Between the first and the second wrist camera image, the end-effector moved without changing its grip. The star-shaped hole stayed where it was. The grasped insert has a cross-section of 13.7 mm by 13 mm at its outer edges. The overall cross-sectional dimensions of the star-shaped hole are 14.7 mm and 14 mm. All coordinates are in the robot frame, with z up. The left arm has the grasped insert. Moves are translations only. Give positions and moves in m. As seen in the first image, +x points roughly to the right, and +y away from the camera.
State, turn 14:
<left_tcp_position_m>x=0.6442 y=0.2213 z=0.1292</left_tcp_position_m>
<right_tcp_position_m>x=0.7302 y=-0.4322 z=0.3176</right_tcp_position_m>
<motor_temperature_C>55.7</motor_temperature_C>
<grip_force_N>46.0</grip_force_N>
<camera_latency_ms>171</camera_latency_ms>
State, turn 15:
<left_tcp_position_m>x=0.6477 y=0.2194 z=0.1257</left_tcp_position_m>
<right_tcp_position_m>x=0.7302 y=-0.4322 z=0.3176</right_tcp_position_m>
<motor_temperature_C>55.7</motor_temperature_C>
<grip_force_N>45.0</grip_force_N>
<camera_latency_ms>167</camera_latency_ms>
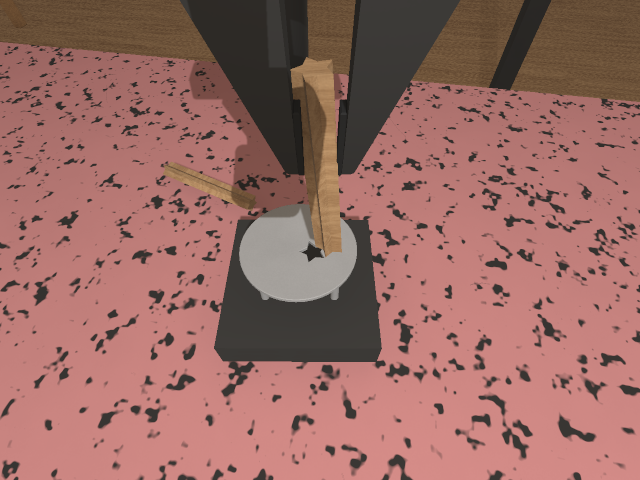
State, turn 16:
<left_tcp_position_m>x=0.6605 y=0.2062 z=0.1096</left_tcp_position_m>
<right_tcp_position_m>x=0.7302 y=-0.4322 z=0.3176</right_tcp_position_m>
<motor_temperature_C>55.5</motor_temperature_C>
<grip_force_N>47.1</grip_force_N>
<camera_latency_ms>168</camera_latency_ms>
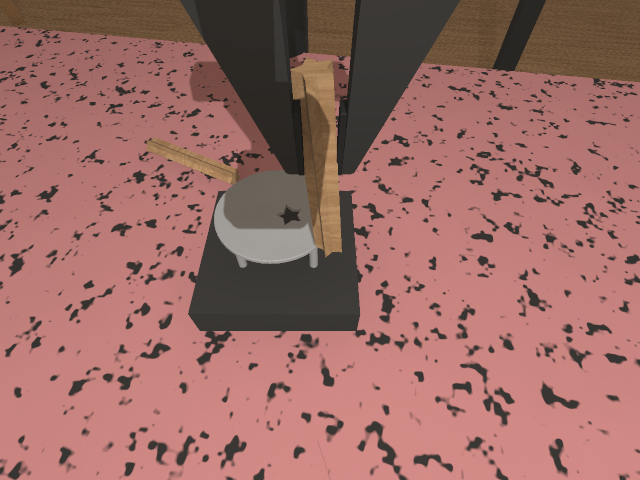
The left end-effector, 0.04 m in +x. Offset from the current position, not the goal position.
x=0.0400 y=0.0000 z=0.0000
